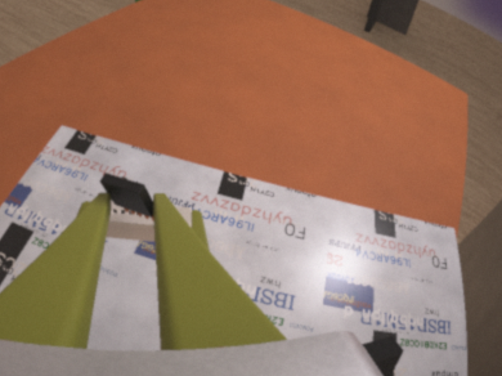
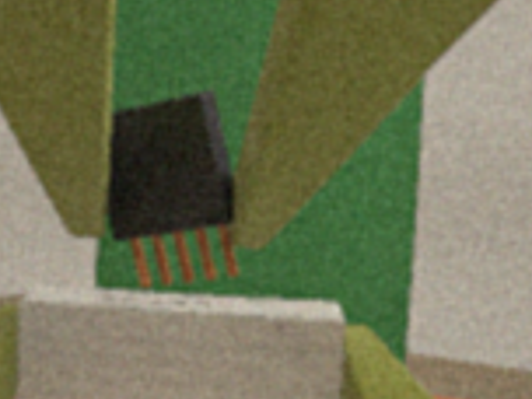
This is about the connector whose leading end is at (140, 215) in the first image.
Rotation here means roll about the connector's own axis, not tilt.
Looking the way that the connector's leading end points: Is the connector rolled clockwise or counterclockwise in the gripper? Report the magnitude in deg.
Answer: Clockwise, 29 degrees
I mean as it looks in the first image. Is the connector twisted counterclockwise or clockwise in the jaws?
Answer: Clockwise
